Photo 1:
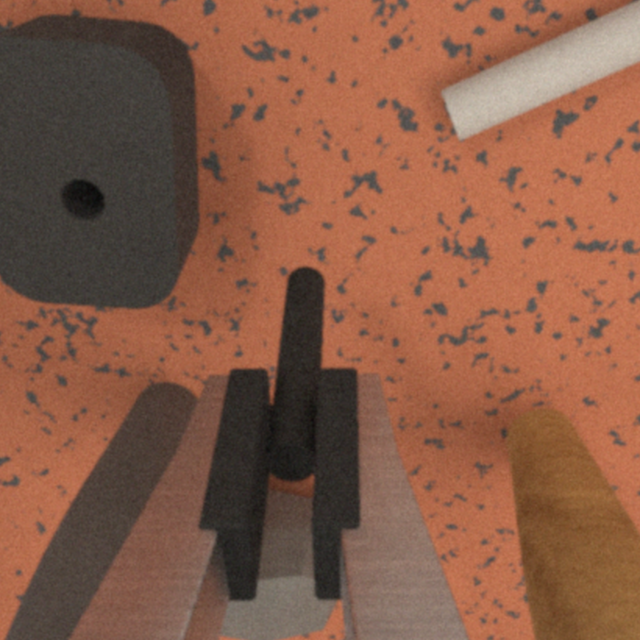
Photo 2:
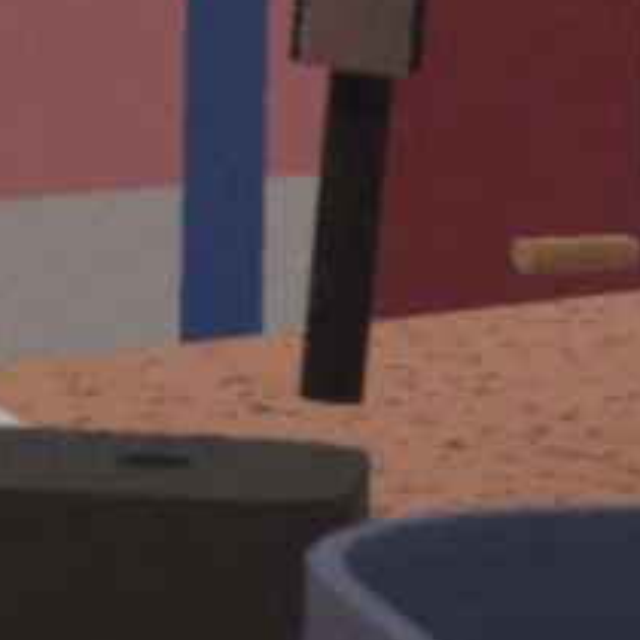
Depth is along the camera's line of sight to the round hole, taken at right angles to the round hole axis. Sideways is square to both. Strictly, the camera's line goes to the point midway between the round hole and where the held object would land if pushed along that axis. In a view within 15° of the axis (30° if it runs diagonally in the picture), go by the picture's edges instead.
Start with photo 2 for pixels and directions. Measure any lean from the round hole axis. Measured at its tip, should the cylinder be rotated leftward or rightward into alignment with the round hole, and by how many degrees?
Rightward, 4.3°

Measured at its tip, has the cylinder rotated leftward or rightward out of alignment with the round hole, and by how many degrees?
Leftward, 4.3°

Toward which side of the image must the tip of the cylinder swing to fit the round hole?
Right

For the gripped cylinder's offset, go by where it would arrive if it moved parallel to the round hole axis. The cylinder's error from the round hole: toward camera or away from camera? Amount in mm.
Away from camera, 40.4 mm.

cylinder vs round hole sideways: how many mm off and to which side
19.5 mm, right

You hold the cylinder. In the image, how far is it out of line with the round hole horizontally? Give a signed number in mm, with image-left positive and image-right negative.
-19.5 mm
